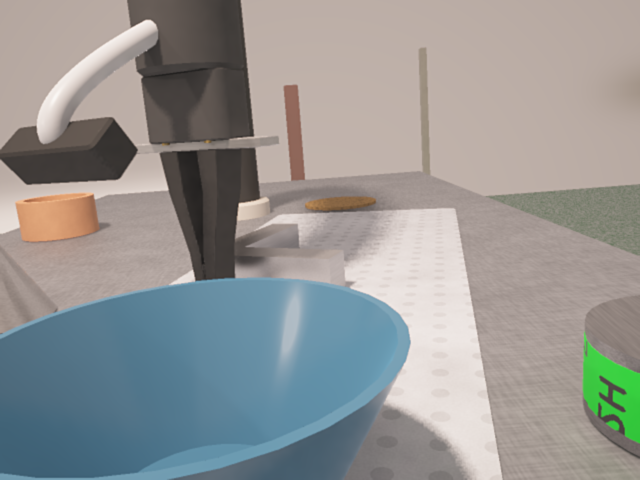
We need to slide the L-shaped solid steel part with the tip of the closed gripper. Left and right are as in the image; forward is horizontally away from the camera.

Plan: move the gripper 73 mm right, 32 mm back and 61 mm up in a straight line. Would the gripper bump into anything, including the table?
No
